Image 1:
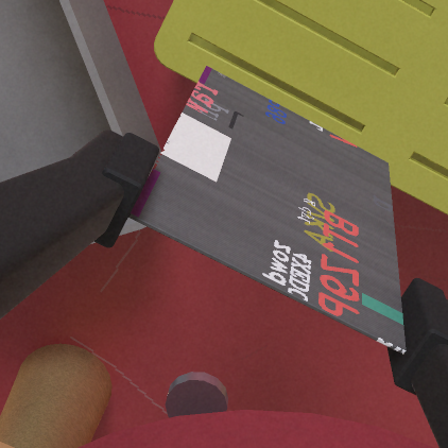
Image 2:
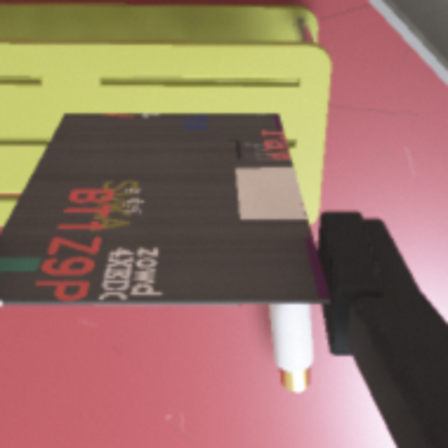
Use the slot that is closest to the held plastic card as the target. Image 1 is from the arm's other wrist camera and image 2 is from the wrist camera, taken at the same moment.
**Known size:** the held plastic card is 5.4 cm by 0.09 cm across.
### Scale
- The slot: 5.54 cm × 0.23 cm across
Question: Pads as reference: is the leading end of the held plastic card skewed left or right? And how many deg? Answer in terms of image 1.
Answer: 1 deg right
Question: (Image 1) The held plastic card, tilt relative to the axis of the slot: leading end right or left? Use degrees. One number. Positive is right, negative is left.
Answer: 4
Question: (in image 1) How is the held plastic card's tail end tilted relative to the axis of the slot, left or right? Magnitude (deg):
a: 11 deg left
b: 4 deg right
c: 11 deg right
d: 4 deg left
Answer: d
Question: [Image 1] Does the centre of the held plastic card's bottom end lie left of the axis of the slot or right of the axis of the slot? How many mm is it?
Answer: 5.4 mm right
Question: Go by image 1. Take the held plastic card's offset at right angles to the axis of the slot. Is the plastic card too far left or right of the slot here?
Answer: right
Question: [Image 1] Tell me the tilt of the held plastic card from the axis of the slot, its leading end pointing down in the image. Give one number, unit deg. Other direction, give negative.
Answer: -4
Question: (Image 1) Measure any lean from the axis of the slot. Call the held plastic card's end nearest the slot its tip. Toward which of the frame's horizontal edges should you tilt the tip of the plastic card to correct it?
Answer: Toward the bottom edge
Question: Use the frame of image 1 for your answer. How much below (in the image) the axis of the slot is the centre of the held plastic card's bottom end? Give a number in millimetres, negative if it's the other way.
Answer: 3.0
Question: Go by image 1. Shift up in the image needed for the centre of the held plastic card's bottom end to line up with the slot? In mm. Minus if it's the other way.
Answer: 3.0
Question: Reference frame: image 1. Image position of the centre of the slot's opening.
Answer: (278, 84)
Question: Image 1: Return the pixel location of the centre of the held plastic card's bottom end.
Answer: (298, 116)
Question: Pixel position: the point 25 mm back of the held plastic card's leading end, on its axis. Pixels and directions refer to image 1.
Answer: (292, 152)
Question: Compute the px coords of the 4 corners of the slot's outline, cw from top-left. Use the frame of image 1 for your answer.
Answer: (192, 34), (364, 126), (360, 133), (188, 41)
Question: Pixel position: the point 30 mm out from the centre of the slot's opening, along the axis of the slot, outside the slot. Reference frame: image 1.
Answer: (277, 112)
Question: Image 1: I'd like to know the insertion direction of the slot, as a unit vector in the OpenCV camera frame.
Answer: [0.00, -0.37, 0.93]
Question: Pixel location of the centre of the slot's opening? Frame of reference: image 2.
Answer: (199, 81)
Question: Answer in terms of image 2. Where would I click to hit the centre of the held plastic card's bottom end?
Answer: (172, 114)
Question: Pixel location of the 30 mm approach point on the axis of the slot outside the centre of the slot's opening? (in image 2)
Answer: (195, 128)
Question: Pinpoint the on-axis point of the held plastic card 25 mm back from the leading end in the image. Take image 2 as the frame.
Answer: (167, 150)
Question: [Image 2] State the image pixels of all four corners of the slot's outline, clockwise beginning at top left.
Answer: (99, 77), (299, 78), (298, 86), (100, 84)
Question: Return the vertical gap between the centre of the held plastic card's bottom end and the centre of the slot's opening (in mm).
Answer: 22.2
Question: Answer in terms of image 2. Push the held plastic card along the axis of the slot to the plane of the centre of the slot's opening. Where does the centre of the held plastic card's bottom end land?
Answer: (176, 81)
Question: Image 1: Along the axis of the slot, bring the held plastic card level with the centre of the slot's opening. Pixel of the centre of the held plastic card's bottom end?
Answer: (297, 95)
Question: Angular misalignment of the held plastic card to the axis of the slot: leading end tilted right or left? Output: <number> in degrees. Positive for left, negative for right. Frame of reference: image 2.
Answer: 1
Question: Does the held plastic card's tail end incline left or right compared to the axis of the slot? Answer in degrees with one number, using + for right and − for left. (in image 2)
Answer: 1
